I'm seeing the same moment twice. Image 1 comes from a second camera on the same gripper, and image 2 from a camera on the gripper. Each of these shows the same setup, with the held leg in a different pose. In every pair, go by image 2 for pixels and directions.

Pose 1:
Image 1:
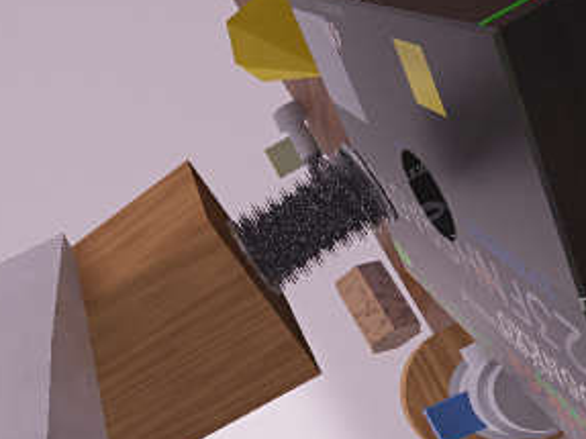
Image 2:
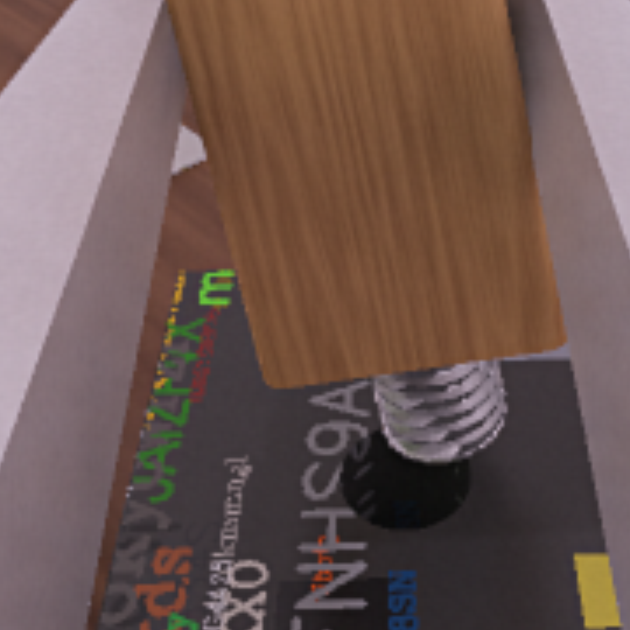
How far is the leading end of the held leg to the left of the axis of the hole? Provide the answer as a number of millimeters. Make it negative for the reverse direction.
-5.5
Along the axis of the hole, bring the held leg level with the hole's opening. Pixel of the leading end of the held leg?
[447, 454]

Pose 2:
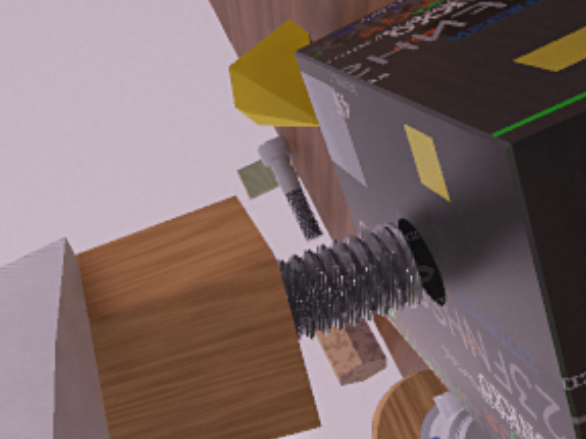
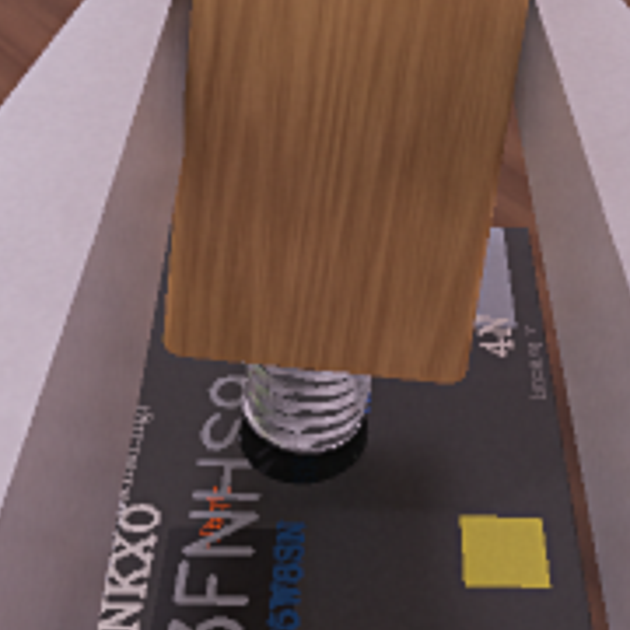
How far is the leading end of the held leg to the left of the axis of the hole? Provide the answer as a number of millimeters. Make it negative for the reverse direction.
-0.1
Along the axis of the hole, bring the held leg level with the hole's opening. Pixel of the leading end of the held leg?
[304, 420]

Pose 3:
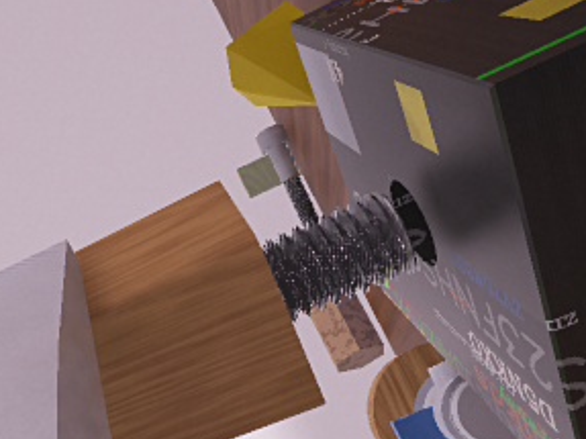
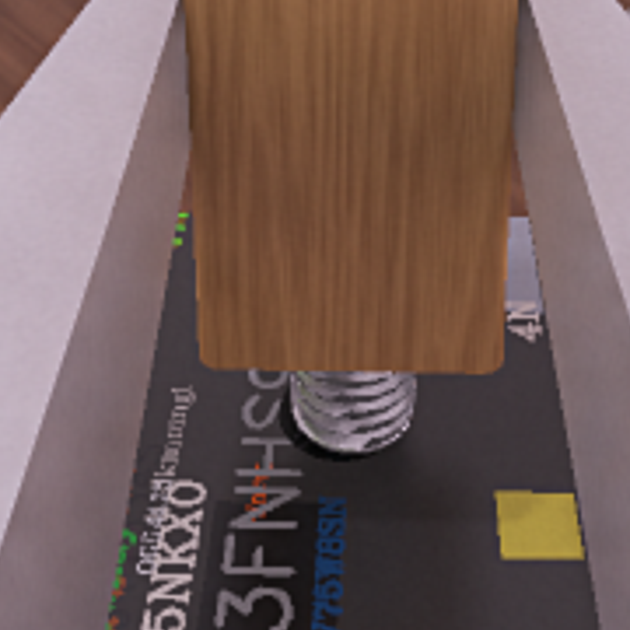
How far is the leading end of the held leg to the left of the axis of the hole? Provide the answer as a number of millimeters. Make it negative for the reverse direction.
-1.6
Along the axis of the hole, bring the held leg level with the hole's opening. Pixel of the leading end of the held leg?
[353, 430]

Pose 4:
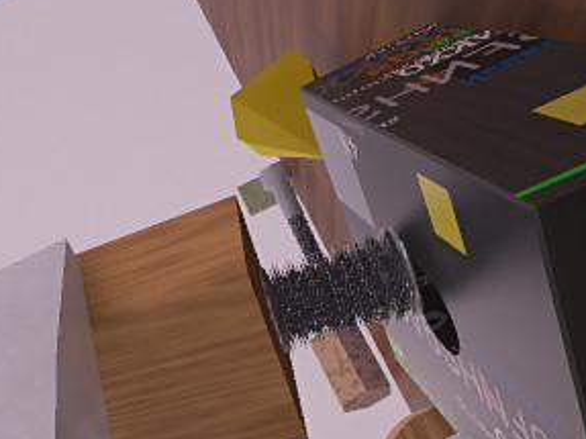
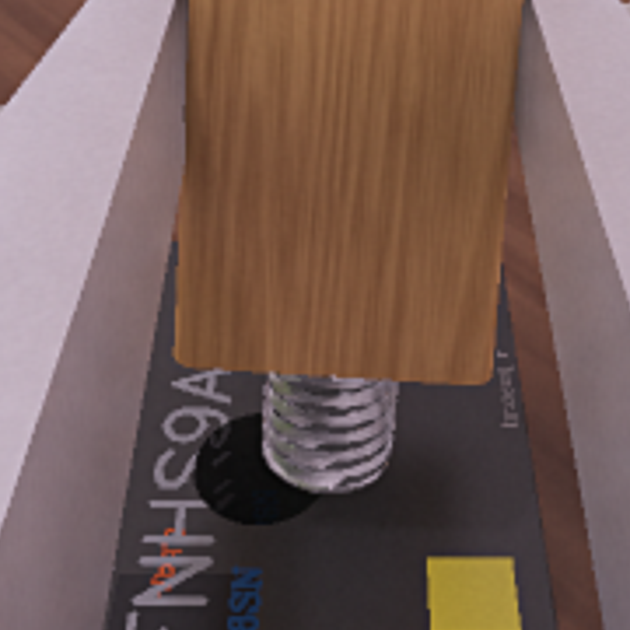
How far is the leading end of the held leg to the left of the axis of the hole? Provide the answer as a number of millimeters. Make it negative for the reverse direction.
-7.9
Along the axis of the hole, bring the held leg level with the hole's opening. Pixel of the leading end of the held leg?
[327, 458]
